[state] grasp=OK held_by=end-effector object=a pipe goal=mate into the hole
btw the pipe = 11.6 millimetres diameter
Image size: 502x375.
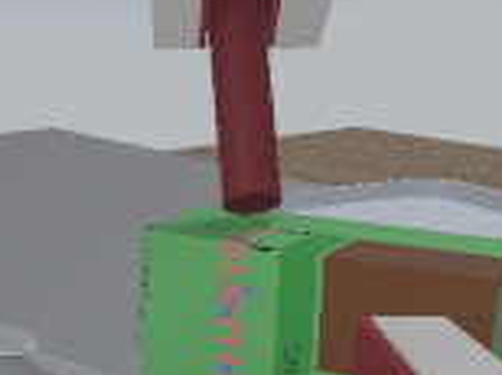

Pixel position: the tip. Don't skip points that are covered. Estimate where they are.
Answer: x=252, y=203
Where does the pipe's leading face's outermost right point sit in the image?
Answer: x=282, y=200
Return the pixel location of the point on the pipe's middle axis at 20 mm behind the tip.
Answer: x=244, y=110
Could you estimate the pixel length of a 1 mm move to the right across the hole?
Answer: 5.2
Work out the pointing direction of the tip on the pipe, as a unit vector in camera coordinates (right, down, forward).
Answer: [0.03, 0.97, -0.23]
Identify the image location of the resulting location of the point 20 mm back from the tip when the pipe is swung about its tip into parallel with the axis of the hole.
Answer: x=256, y=99
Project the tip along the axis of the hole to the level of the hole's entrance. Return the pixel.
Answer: x=251, y=220
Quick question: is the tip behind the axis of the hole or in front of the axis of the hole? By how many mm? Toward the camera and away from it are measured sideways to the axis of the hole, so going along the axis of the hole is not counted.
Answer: Can't tell exactly from this view: somewhere between 3.0 mm in front and 9.0 mm behind. A closer look or another angle would help.
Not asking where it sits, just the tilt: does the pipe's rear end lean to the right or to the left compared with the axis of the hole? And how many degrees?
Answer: 7° left
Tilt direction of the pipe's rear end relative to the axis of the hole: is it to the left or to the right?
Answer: Left
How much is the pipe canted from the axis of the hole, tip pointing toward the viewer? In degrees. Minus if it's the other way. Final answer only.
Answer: +33
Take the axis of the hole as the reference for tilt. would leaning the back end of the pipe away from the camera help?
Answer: no
